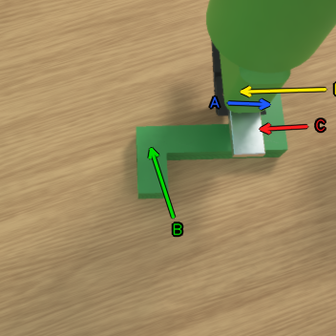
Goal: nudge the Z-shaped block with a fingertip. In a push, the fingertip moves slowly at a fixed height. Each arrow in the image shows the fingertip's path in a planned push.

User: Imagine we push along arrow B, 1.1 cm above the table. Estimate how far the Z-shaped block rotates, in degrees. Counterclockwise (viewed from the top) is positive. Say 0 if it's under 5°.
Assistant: -29
